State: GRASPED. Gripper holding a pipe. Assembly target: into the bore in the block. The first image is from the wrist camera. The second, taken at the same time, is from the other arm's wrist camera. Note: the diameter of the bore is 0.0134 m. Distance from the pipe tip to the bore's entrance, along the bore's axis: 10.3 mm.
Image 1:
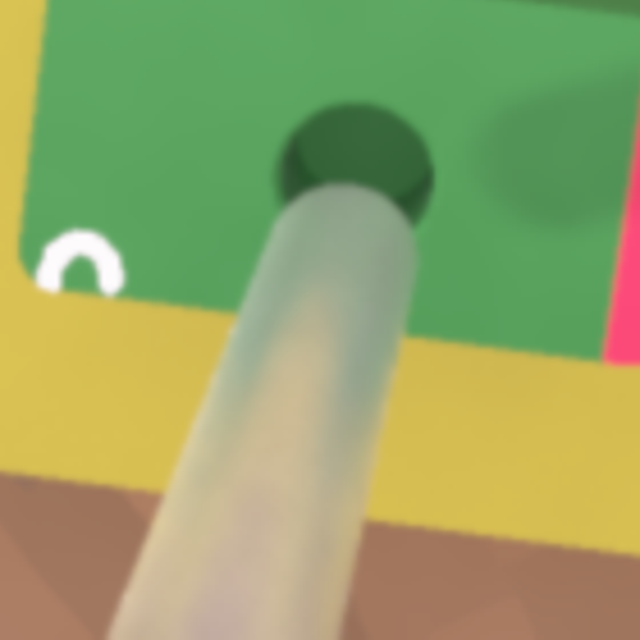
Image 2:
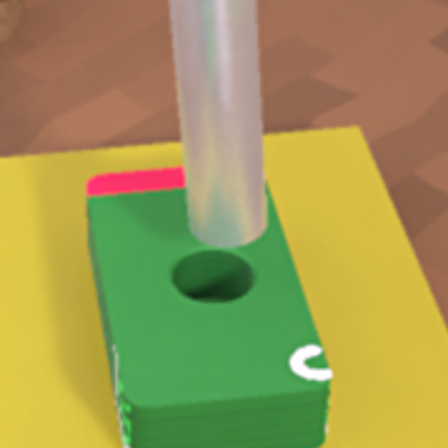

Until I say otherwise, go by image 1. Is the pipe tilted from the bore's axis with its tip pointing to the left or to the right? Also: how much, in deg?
Right, 1.3 deg
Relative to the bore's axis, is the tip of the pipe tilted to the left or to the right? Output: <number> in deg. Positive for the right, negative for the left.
1.3
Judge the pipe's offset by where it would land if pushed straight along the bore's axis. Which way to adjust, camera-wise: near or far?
Near.
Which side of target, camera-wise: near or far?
Far.
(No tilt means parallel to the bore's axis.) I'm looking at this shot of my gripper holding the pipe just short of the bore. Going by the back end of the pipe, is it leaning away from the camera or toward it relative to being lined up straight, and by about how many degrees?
Toward the camera, 4.4°
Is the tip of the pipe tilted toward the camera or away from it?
away
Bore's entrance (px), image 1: x=356, y=181
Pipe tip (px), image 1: x=342, y=258
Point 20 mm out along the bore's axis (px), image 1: x=330, y=288
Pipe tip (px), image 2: x=228, y=222
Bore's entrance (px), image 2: x=213, y=273
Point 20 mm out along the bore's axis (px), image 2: x=215, y=174
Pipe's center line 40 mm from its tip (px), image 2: x=213, y=9
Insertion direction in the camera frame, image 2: [0.01, 0.82, 0.57]
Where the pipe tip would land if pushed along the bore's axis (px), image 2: x=226, y=271
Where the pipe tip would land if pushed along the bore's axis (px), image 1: x=355, y=205
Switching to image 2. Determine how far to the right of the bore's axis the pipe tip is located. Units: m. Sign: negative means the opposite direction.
0.002
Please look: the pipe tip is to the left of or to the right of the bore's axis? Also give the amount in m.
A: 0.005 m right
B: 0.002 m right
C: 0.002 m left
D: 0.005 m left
B
